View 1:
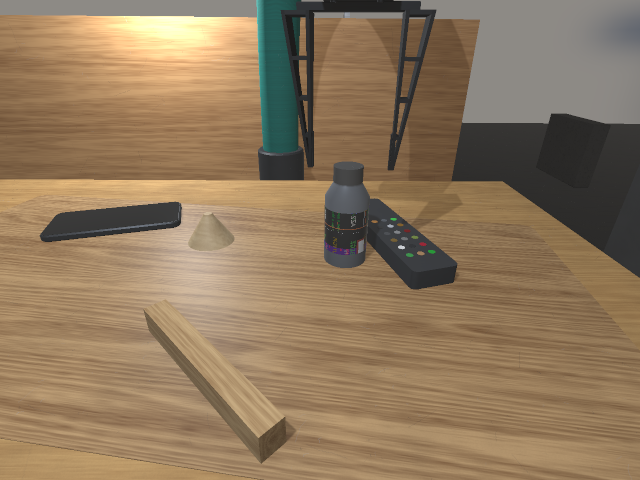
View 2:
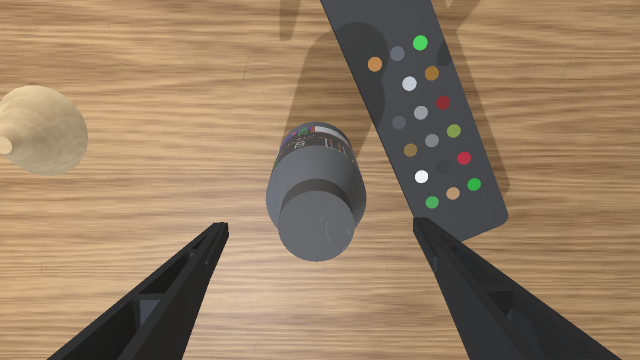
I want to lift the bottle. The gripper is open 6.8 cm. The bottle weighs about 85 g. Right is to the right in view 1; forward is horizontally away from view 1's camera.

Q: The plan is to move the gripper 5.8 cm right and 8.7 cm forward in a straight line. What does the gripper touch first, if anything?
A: Nothing
